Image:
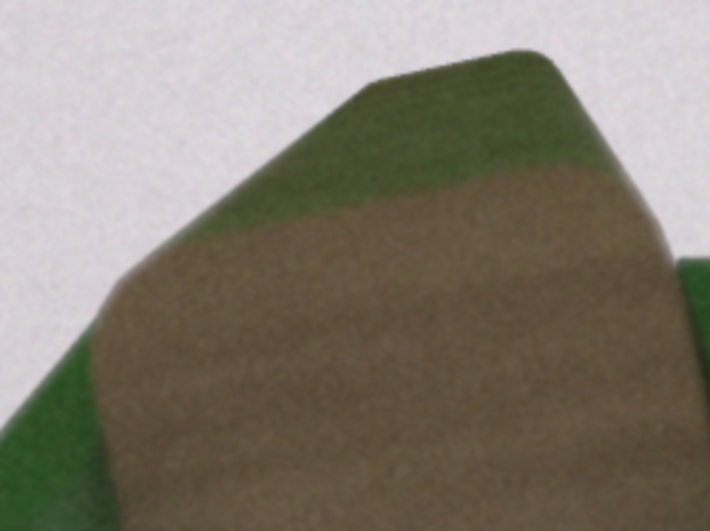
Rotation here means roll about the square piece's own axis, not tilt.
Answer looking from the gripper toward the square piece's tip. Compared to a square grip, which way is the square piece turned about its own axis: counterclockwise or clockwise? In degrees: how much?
counterclockwise, 12 deg

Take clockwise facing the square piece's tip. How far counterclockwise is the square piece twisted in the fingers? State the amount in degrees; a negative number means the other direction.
-12
